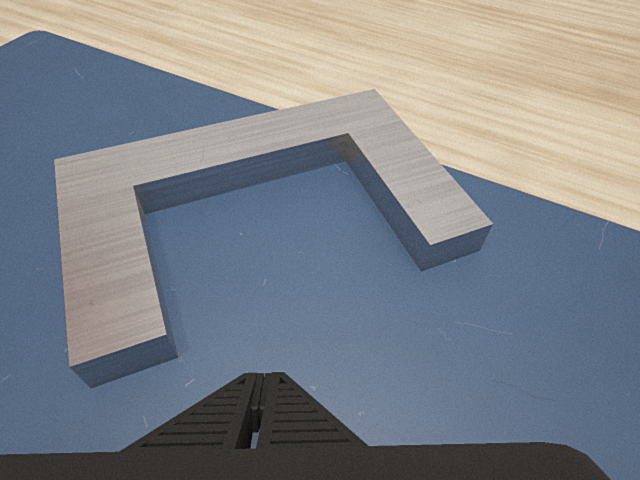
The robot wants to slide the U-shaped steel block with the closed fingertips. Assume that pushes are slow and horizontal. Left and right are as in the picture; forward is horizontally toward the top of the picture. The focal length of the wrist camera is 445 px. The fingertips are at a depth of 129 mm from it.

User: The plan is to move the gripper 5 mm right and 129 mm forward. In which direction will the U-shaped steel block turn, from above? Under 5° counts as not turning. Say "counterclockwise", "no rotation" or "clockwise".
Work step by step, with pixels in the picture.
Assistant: The push goes from (264, 383) to (296, 117).
In the picture, it goes mostly up.
The center of mass is at (256, 186). Projected to the push's height, it's at (257, 193).
The push's line passes right of the center of mass.
Pushing up, right of the center of mass, turns it counterclockwise.
Answer: counterclockwise
